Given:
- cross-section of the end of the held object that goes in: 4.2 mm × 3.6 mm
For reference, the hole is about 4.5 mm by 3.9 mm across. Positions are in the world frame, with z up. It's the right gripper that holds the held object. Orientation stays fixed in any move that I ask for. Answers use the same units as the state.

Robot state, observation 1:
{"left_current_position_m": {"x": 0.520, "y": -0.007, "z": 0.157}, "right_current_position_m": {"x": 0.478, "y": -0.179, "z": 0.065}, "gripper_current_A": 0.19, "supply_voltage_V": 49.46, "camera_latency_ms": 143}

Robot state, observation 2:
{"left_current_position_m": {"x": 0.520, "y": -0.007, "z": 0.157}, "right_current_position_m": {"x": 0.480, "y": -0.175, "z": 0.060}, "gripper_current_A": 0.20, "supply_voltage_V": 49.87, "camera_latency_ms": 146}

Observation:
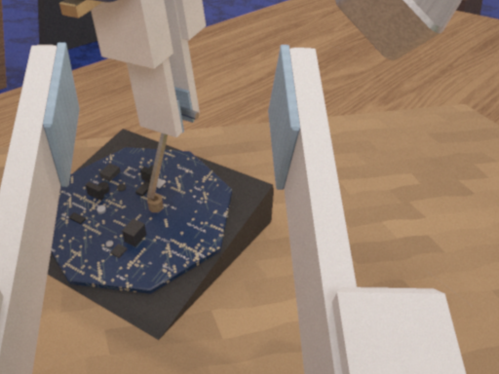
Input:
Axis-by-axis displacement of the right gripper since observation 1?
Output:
{"x": 0.002, "y": 0.004, "z": -0.005}

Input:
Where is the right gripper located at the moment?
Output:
{"x": 0.480, "y": -0.175, "z": 0.060}

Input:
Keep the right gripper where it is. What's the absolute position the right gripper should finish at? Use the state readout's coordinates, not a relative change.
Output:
{"x": 0.480, "y": -0.175, "z": 0.060}
